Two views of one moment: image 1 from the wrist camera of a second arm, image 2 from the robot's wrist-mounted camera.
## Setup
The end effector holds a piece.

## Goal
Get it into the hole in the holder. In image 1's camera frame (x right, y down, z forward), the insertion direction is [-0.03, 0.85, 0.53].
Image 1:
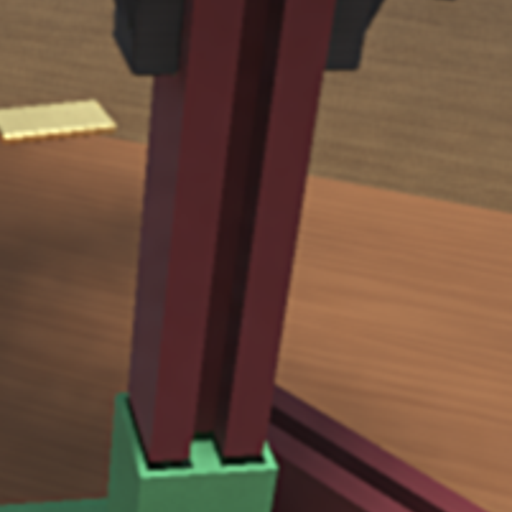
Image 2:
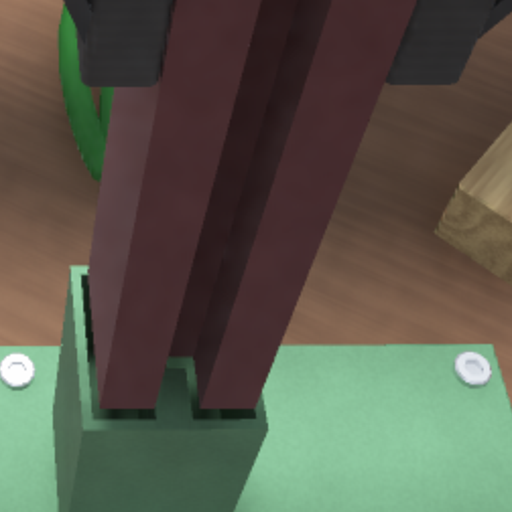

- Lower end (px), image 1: [193, 421]
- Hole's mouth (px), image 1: [193, 429]
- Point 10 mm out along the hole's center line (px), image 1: [198, 385]
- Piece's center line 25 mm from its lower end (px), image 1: [206, 305]
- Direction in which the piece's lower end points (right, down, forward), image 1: [-0.03, 0.85, 0.53]
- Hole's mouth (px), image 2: [165, 343]
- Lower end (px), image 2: [168, 336]
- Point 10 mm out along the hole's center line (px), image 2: [173, 309]
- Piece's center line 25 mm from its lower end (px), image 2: [192, 242]
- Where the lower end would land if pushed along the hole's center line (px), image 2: [166, 343]
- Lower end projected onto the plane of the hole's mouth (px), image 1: [192, 429]
